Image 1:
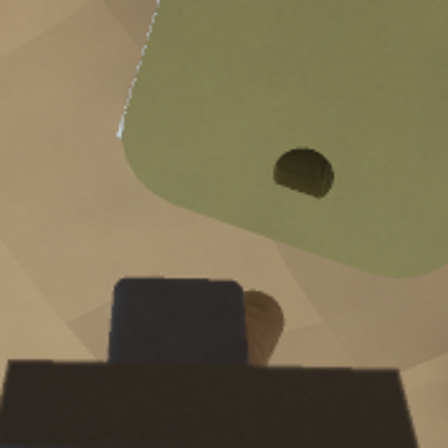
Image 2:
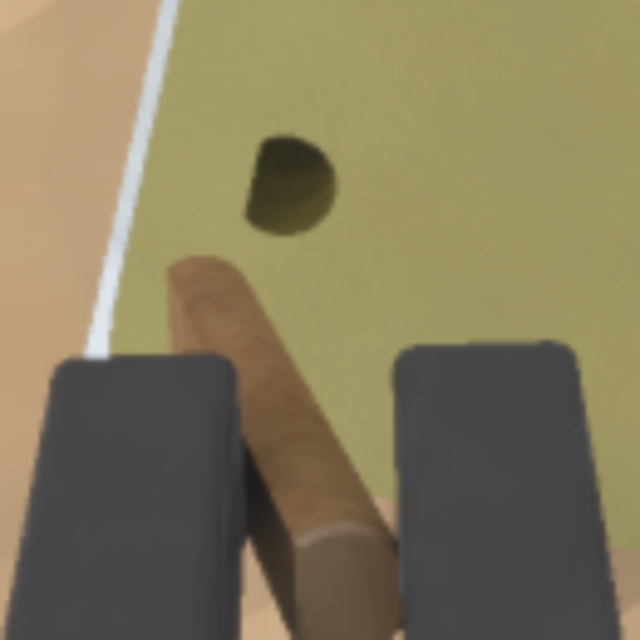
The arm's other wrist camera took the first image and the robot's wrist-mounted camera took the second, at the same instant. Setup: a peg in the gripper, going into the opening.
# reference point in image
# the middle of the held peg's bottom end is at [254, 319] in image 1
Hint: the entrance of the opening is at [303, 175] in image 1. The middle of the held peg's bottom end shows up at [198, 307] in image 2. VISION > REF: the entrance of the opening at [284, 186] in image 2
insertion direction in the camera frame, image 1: [0.15, -0.39, 0.91]
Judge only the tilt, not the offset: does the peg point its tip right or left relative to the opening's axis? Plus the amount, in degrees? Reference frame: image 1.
right, 6°
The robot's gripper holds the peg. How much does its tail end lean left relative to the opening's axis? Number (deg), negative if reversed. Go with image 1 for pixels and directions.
6
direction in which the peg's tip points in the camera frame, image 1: [0.21, -0.17, 0.96]
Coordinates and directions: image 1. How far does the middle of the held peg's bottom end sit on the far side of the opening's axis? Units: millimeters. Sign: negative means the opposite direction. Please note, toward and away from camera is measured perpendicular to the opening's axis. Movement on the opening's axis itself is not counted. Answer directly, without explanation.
4.7
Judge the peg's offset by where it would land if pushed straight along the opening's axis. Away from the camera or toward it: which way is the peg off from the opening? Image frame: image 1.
away
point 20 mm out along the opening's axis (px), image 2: [274, 288]
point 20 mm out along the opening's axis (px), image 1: [287, 249]
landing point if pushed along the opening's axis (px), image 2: [224, 155]
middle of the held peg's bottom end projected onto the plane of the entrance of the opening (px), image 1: [282, 202]
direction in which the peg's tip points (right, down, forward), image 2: [-0.23, -0.15, 0.96]
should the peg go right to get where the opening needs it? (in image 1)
yes
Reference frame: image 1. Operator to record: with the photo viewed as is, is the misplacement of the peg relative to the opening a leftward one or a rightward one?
Leftward
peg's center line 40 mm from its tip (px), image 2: [327, 571]
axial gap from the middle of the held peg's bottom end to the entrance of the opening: 29.1 mm
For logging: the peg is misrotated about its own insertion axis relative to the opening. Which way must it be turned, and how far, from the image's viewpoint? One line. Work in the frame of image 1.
clockwise 15 degrees
